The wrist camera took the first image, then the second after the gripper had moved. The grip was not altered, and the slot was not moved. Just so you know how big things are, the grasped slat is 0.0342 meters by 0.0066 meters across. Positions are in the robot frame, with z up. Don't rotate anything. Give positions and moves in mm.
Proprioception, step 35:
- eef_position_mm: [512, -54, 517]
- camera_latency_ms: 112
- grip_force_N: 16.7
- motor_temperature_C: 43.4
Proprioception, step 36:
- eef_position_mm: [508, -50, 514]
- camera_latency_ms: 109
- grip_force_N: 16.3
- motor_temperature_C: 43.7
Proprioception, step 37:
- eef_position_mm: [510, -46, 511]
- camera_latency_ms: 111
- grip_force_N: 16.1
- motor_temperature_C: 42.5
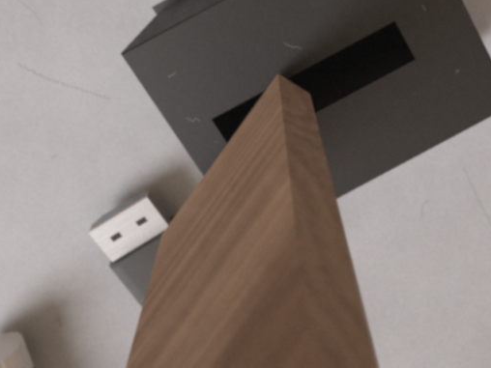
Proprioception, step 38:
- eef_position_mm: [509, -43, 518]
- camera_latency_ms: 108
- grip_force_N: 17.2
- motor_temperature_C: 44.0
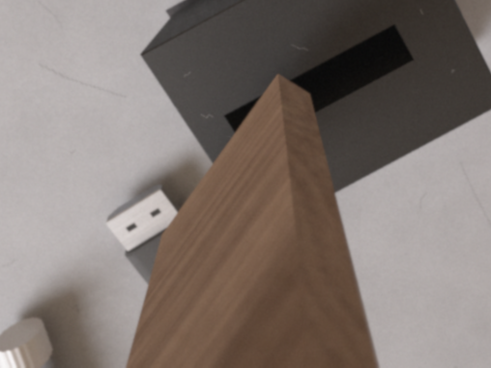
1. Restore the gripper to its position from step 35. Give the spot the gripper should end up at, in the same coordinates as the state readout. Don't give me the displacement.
[512, -54, 517]

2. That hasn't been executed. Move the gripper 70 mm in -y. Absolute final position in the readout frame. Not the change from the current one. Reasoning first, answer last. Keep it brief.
Now at [509, -43, 518]
Move by [0, -70, 0]
x: 509 + 0 = 509
y: -43 - 70 = -113
z: 518 + 0 = 518
Answer: [509, -113, 518]

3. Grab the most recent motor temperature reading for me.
44.0 C
